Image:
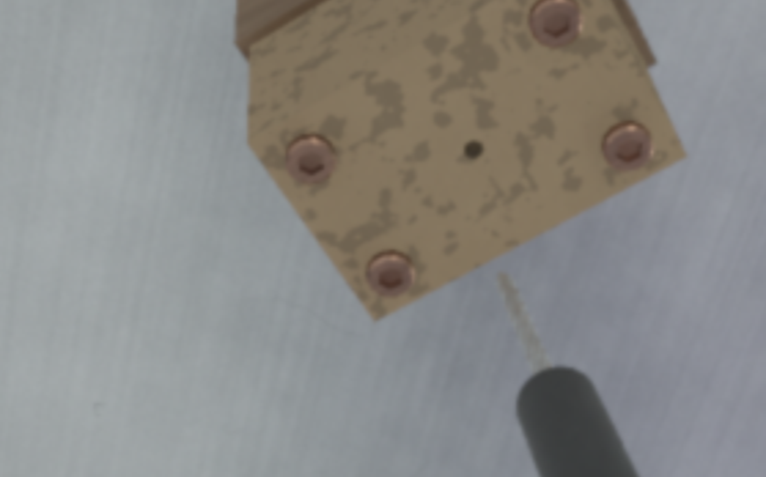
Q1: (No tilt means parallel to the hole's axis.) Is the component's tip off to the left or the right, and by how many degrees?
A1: The left, 4°
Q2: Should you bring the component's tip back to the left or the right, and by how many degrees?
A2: The right, 4°
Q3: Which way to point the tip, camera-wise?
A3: Toward the camera.
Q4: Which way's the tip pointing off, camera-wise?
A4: Away from the camera.
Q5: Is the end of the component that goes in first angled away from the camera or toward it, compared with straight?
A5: away
